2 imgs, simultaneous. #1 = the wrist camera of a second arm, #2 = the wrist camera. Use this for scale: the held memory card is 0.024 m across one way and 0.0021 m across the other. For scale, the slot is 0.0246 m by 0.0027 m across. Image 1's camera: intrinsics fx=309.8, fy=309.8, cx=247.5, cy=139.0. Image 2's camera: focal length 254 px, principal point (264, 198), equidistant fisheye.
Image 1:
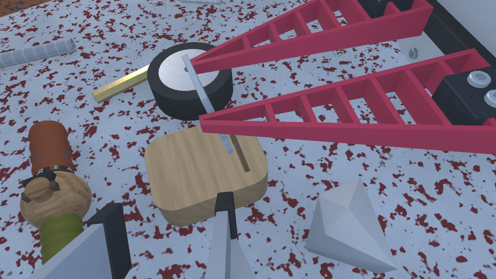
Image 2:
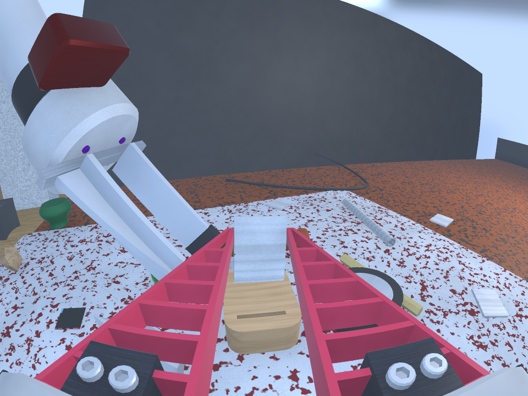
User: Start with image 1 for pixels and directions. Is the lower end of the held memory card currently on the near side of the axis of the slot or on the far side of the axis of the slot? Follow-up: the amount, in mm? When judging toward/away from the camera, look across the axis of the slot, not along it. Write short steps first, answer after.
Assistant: Image 1: leading end at (221, 131), slot at (238, 149)
Image 2: leading end at (259, 281), slot at (261, 315)
Let g be the gap along the axis, d the offset away from image 1's camera, and s the offset to the right in image 1
s ≈ -6.2 mm
In image 1 it looks 7.9 mm out along the axis: 0.55 g + 0.83 d + 0.03 s = 7.9
In image 2 it looks 16.5 mm out along the axis: 0.69 g - 0.06 d - 0.72 s = 16.5
Solving: g = 17.3 mm, d = -1.7 mm
=> Near side, 1.7 mm

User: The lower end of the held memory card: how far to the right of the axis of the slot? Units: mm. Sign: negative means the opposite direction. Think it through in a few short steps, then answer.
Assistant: Leading end at (221, 131), slot at (238, 149)
Gap along the axis ≈ 17.2 mm
Pushed straight in, it lands at (225, 154)
Its miss has a component of 13.7 px left
Scale that way ≈ 2.2 px/mm
Offset = 13.7 / 2.2 = 6.2 mm
=> -6.2

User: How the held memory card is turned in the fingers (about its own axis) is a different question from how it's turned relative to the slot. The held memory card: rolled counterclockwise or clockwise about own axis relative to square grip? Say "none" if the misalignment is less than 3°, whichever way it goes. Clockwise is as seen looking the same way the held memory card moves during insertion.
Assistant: Counterclockwise

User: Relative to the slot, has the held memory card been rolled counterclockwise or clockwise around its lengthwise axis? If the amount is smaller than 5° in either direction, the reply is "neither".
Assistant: neither
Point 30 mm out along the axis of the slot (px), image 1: (234, 106)
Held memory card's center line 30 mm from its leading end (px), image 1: (195, 79)
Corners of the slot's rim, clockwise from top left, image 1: (227, 130), (232, 128), (250, 170), (244, 172)
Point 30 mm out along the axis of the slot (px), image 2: (261, 267)
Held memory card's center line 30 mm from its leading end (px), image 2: (260, 220)
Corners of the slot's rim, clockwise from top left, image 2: (236, 315), (285, 310), (286, 314), (237, 318)
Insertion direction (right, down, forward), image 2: [0.00, 0.94, 0.34]
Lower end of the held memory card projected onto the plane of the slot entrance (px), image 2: (259, 306)

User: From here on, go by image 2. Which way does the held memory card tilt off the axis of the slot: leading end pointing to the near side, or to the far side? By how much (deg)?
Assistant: Near side, 11°

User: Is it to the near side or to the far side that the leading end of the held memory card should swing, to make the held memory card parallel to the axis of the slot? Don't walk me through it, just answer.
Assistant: Far side

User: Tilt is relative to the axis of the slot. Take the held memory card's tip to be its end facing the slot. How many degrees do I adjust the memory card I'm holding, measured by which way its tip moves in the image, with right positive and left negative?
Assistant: 2°

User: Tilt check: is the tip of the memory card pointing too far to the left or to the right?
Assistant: left
